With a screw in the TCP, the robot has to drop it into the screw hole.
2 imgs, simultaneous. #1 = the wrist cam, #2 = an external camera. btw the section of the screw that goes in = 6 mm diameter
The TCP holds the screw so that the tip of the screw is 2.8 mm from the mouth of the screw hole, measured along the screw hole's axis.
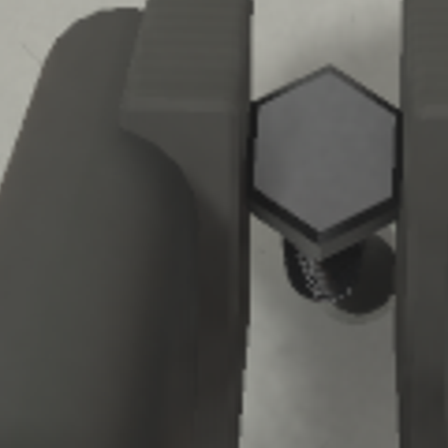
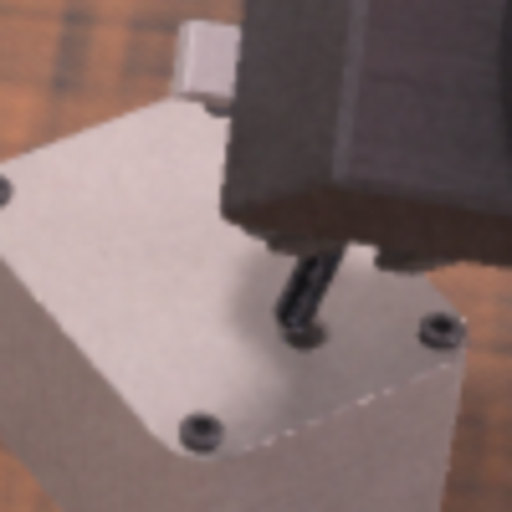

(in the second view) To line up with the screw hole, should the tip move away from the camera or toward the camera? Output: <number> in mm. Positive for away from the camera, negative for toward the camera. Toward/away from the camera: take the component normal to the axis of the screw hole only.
0.4
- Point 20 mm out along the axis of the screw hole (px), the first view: (292, 215)
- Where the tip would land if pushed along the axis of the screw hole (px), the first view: (331, 270)
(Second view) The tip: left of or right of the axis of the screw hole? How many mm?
2.0 mm left
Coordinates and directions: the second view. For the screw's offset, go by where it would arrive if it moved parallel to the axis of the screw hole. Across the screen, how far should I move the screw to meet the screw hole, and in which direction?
2.0 mm to the right
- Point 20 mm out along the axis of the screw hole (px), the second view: (317, 231)
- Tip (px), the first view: (322, 263)
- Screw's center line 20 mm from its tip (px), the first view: (323, 210)
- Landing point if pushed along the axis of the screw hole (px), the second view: (289, 331)
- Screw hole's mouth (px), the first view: (356, 270)
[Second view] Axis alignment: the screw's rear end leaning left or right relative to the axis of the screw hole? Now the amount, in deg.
13.7 degrees right
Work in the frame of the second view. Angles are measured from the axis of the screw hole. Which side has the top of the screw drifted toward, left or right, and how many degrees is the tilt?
Right, 13.7°
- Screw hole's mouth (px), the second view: (303, 331)
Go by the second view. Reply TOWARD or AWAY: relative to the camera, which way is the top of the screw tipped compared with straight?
AWAY
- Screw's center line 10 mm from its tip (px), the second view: (314, 270)
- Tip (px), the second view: (291, 317)
